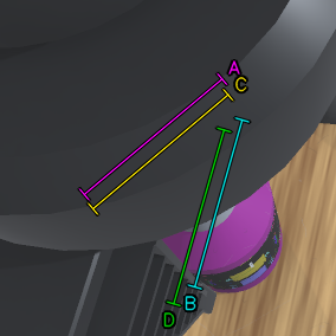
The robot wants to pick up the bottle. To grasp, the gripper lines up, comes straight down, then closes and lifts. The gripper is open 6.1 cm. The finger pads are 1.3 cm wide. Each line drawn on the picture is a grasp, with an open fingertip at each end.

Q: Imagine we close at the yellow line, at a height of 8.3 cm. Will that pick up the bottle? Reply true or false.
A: false
